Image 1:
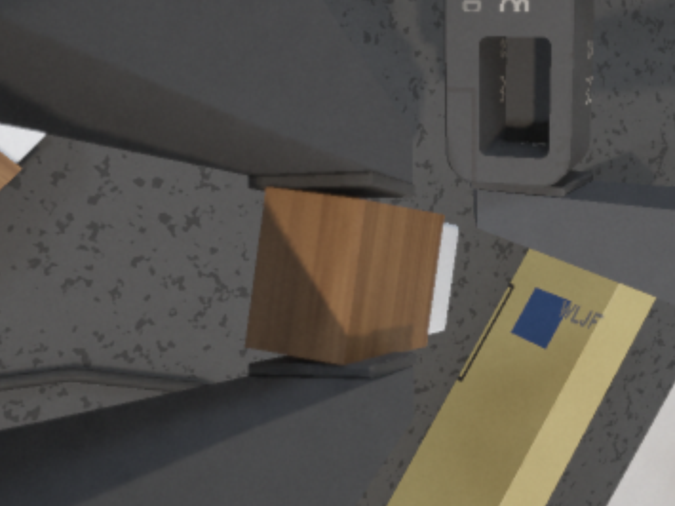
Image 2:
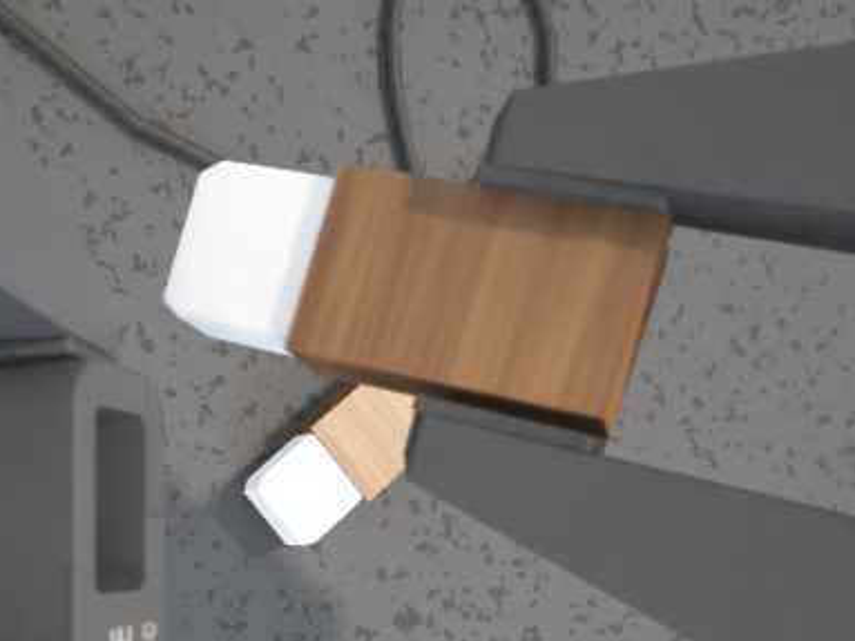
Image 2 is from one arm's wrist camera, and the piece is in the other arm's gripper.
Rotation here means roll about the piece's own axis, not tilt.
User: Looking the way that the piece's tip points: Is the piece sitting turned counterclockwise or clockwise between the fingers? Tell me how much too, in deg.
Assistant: 9° clockwise
